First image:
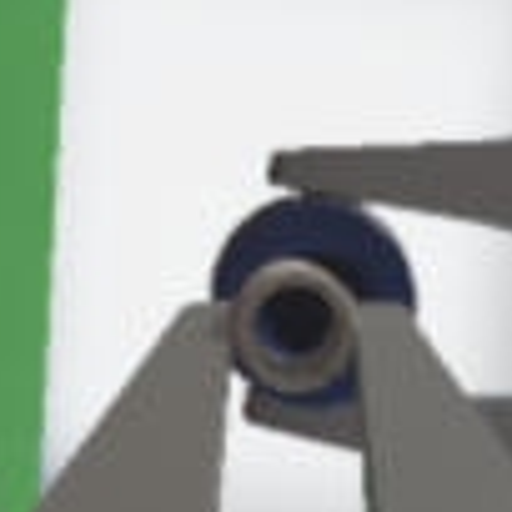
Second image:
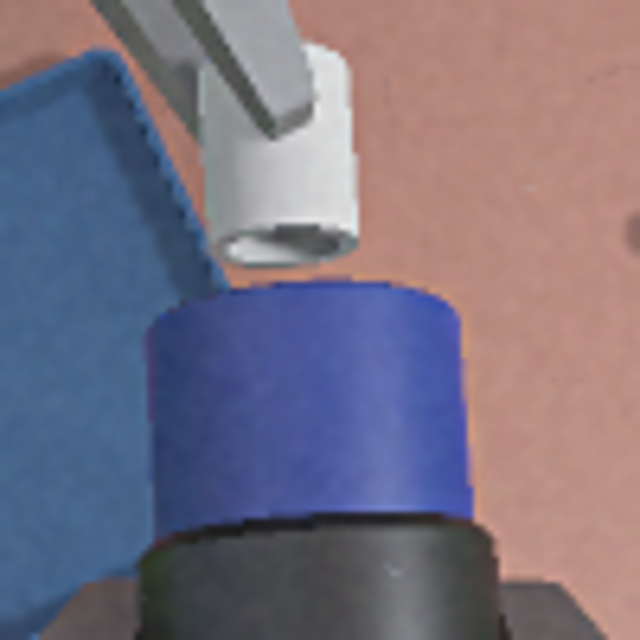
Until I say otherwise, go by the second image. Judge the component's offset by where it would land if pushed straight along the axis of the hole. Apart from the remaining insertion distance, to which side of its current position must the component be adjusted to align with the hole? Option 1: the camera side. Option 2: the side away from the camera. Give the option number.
1
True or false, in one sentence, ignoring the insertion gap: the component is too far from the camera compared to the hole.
True, it is too far from the camera.
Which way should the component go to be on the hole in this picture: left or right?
right
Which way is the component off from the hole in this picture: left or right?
left
